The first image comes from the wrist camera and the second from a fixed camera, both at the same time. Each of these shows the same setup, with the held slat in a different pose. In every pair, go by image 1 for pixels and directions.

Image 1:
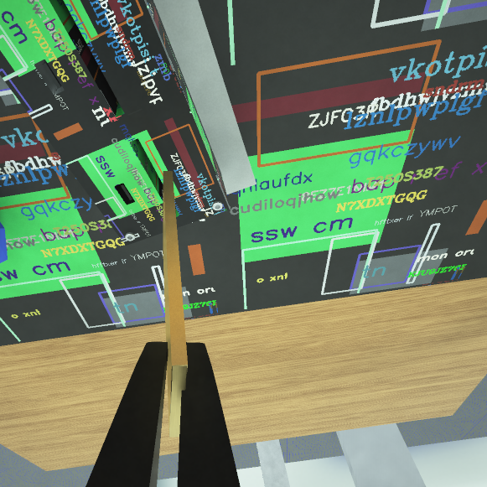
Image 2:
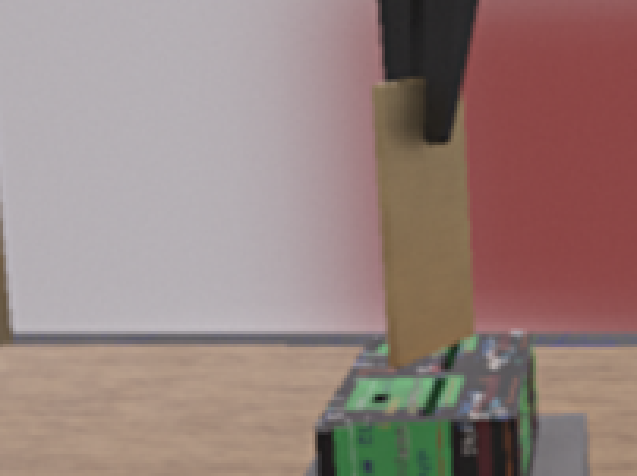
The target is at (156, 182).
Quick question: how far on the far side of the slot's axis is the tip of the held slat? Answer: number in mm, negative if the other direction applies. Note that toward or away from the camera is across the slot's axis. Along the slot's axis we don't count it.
+6.9
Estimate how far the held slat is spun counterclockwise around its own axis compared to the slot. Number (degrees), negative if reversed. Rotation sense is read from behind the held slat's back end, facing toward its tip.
-24
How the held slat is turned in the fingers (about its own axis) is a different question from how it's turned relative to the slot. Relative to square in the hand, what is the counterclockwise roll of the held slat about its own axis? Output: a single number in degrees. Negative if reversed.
-3
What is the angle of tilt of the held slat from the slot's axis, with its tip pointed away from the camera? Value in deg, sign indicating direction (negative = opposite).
0

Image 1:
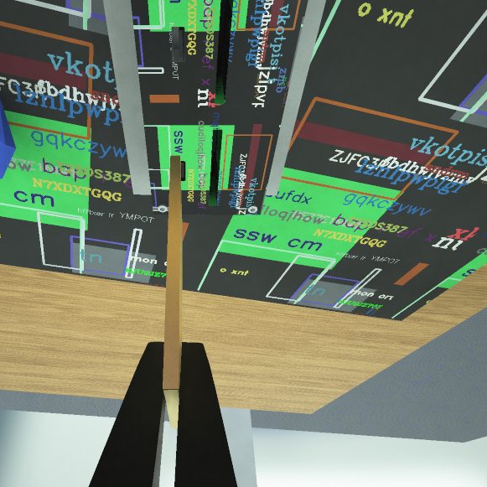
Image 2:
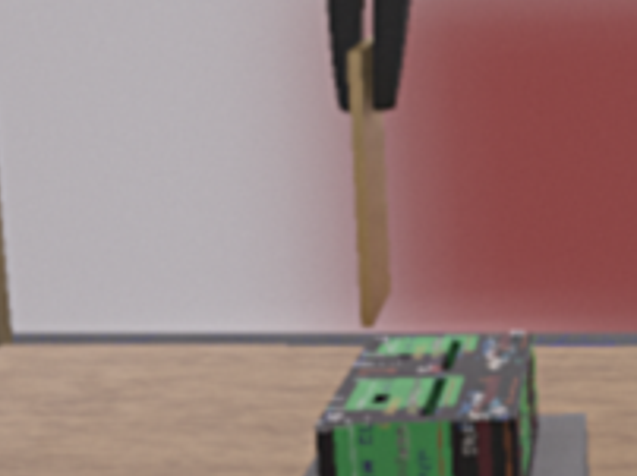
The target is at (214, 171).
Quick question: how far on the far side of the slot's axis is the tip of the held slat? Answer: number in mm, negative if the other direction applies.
-7.5
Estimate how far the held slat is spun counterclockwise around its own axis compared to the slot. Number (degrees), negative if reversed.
0
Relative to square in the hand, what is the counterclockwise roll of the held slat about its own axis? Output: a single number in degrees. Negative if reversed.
0
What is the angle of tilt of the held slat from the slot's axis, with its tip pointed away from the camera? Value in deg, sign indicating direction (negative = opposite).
-3

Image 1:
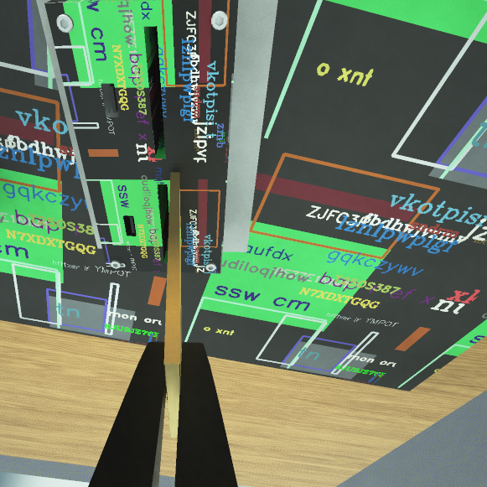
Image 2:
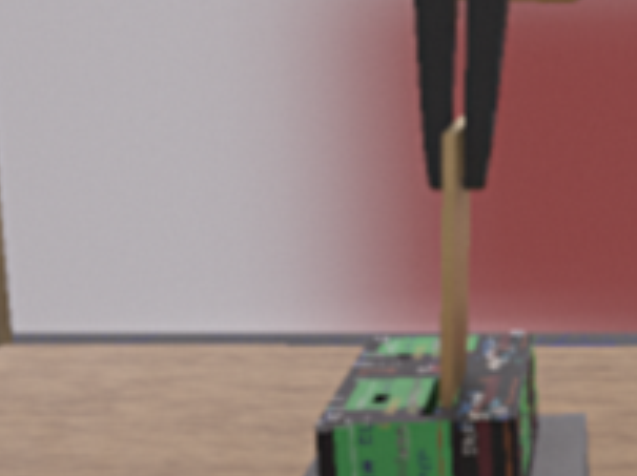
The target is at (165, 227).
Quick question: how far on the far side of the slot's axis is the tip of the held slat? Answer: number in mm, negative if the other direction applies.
-7.7
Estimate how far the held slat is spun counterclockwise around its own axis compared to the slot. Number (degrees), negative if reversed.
-1
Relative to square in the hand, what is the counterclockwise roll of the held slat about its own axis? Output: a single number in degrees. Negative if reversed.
0
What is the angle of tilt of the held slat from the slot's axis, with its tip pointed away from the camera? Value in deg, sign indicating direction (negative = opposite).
0

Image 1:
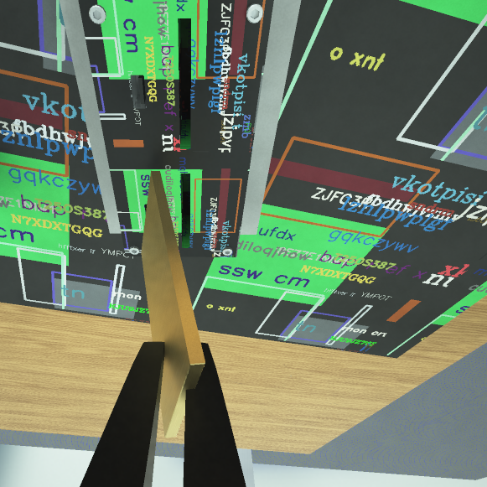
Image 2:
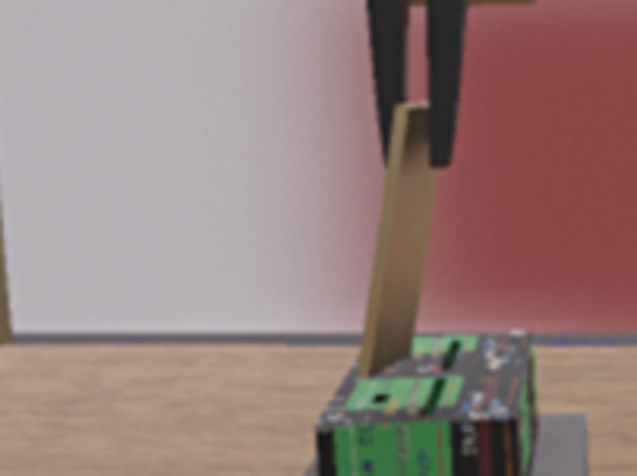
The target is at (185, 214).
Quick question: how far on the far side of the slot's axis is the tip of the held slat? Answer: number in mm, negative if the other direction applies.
-5.5
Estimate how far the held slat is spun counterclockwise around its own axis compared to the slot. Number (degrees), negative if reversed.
-10
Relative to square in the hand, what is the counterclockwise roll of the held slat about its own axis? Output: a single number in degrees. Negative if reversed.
-10
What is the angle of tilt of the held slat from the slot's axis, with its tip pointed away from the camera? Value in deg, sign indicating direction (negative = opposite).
+3

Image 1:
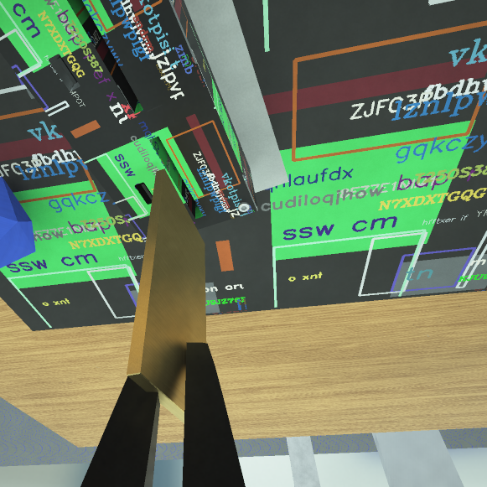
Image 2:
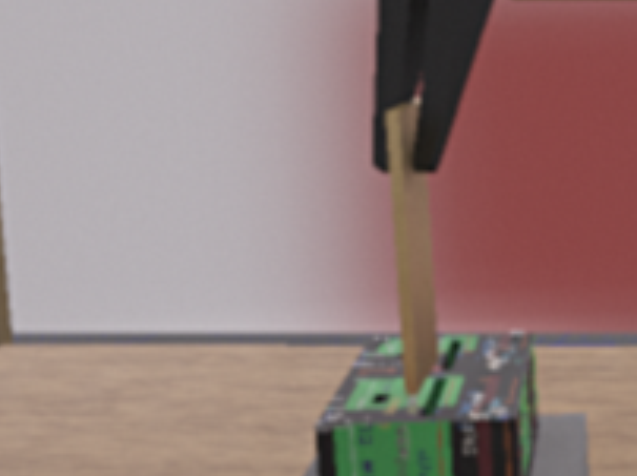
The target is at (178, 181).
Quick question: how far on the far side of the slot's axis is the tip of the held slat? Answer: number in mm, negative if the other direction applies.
+9.5
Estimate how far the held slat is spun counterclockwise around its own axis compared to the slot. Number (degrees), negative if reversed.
-2
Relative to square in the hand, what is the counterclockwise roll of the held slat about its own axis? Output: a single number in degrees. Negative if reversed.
+22
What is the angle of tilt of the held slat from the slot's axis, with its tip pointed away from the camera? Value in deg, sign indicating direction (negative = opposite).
0

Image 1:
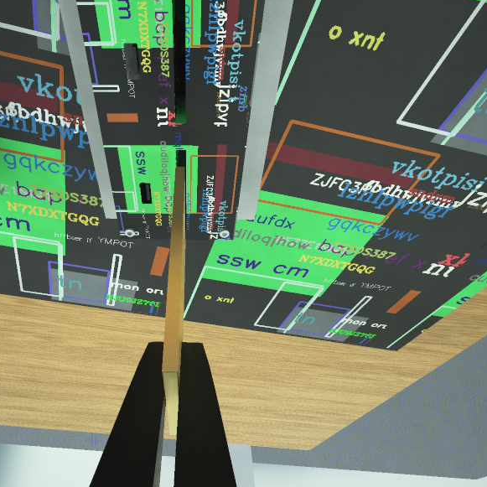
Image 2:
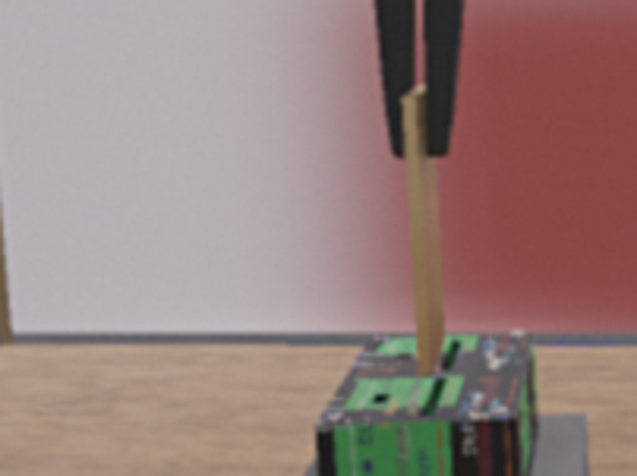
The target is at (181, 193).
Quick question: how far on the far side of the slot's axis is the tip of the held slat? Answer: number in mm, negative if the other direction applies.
0.0
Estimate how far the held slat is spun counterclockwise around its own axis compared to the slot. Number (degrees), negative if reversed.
0
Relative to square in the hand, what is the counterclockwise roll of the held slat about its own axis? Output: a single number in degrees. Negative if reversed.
0
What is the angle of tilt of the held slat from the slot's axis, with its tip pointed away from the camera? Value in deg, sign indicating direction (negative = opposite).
0
